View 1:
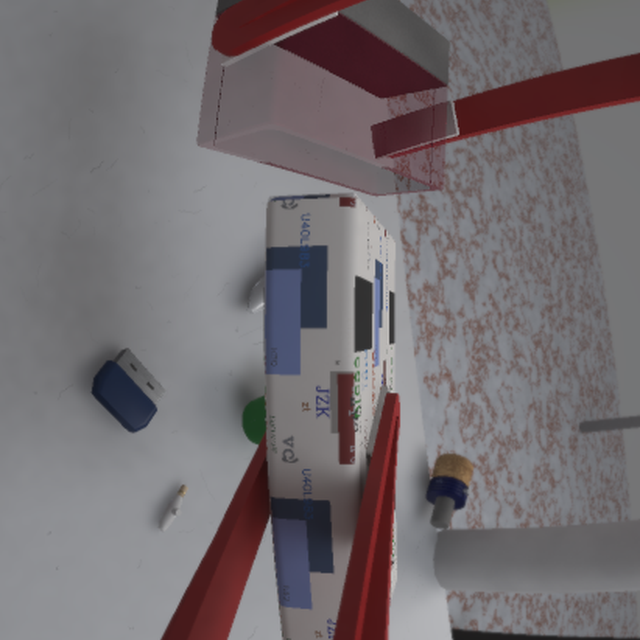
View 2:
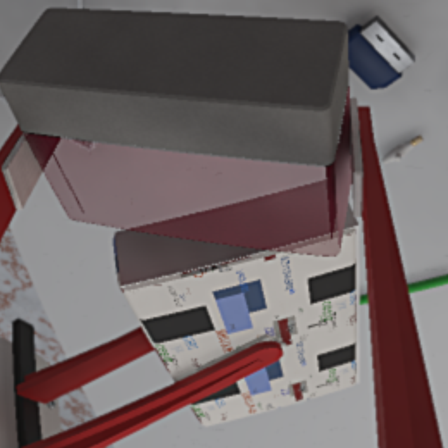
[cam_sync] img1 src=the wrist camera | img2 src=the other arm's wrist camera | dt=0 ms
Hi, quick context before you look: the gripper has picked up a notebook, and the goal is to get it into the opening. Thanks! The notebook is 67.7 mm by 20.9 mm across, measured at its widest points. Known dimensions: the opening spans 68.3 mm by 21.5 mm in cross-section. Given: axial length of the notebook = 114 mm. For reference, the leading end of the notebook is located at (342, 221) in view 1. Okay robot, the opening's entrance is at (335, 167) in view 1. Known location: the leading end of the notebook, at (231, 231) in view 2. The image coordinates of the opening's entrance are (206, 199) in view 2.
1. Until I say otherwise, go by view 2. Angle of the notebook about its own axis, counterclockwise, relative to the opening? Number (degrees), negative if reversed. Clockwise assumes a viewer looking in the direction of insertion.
-27
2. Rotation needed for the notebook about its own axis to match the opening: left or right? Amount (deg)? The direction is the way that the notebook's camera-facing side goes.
left, 27°
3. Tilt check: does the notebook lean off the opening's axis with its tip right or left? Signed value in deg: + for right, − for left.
1
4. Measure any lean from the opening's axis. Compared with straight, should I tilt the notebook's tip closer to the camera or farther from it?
Closer to the camera.
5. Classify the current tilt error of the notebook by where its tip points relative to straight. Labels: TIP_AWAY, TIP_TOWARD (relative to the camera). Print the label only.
TIP_AWAY
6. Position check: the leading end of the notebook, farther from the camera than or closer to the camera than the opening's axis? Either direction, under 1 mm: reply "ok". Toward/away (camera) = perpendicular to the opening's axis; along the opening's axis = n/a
closer
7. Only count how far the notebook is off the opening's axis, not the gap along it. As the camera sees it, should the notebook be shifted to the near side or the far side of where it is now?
the far side
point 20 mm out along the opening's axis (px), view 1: (330, 242)
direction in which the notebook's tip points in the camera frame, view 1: [0.01, -1.00, -0.06]
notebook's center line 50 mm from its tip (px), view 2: (254, 316)
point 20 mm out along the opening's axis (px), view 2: (220, 241)
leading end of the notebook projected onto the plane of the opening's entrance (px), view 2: (222, 201)
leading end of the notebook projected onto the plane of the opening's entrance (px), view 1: (345, 171)
